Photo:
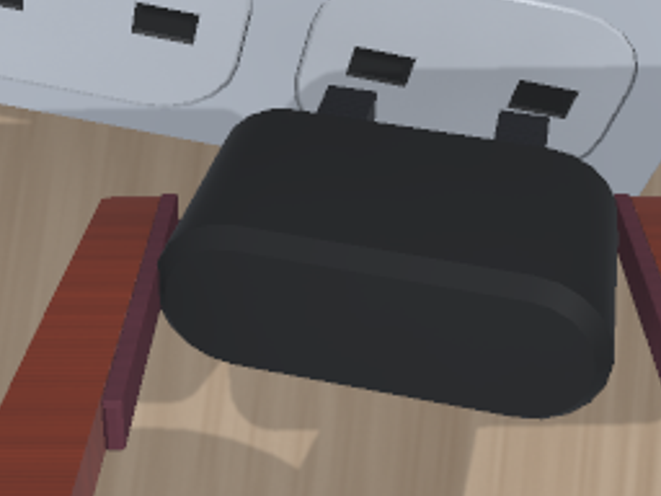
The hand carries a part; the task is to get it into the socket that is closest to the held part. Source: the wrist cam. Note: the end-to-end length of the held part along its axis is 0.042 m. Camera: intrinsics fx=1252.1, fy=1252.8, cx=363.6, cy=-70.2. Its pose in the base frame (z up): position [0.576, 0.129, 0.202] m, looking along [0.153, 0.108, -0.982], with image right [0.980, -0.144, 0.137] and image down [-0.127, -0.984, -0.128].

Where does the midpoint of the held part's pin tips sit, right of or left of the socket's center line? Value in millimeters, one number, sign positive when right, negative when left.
-3.2
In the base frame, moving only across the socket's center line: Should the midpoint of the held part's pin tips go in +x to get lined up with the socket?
yes
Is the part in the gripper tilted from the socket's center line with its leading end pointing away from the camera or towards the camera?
away
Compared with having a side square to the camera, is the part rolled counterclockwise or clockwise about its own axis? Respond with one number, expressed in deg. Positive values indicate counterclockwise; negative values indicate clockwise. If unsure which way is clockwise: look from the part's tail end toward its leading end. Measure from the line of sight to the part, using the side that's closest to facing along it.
10
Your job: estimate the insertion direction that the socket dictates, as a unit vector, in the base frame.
[0.26, 0.73, -0.64]
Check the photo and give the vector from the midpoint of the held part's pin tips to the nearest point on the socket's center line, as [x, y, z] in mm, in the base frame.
[3.1, -0.9, 0.2]
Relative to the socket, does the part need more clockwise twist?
Yes.
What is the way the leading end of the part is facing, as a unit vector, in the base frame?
[0.38, 0.45, -0.81]
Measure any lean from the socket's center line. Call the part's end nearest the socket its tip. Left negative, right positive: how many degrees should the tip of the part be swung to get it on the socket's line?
-8°
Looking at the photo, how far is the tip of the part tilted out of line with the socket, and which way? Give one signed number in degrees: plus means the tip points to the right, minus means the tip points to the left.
8°
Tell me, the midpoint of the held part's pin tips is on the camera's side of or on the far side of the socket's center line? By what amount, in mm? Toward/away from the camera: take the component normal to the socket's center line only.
0.6 mm to the camera's side
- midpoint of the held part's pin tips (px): (437, 112)
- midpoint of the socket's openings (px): (462, 83)
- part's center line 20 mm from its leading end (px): (410, 203)
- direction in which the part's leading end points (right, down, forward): [0.20, -0.39, 0.90]
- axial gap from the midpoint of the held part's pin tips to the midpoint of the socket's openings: 5.4 mm
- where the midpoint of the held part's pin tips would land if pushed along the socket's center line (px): (437, 80)
